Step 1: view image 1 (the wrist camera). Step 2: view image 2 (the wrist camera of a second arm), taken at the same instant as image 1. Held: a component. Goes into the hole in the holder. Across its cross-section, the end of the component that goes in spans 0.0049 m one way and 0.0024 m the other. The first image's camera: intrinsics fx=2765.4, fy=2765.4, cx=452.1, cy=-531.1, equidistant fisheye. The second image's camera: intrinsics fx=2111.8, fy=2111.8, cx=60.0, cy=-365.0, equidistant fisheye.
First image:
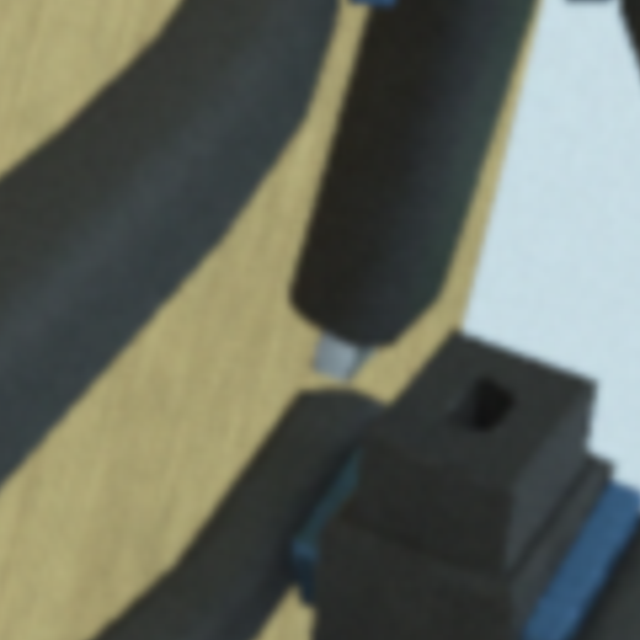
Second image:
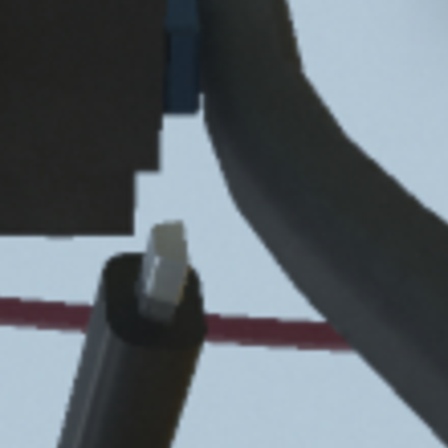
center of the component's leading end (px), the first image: x=345, y=359
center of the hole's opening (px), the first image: x=482, y=404
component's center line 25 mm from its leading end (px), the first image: x=441, y=44
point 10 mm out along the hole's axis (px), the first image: x=499, y=277
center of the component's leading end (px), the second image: x=170, y=241
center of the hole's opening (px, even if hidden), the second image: x=60, y=180
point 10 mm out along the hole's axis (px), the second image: x=60, y=279
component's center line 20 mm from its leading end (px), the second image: x=118, y=426
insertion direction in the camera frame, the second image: [0.00, -0.89, -0.46]
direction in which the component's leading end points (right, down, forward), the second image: [0.17, -0.88, -0.44]
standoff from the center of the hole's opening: 3 mm
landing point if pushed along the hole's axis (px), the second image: x=171, y=213
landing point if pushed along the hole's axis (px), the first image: x=342, y=392
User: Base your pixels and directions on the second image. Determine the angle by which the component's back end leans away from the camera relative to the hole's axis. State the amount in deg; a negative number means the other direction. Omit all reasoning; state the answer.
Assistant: -1
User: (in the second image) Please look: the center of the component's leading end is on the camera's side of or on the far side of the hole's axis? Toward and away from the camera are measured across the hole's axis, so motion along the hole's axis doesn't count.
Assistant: camera's side
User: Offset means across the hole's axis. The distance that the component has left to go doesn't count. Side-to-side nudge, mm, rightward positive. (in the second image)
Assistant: -8 mm
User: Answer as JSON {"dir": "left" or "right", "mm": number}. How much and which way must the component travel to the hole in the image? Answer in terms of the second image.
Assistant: {"dir": "left", "mm": 8}
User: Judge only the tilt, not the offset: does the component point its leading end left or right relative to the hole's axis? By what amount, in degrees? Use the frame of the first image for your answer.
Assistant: left, 9°
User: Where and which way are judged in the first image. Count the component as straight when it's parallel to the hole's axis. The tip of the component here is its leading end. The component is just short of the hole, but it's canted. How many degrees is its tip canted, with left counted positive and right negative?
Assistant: +9°
